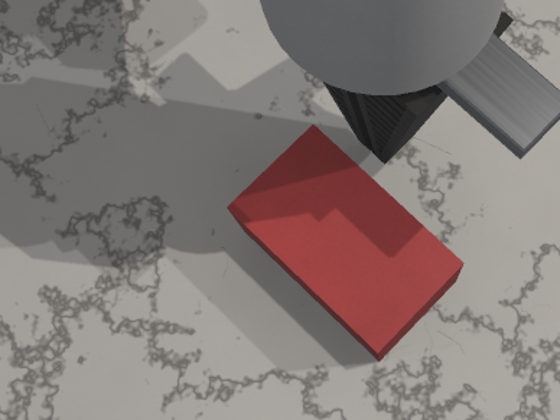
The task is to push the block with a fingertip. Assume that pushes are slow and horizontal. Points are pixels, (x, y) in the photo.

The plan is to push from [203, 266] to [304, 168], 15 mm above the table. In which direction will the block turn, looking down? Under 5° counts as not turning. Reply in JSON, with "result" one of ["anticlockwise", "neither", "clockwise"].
{"result": "clockwise"}
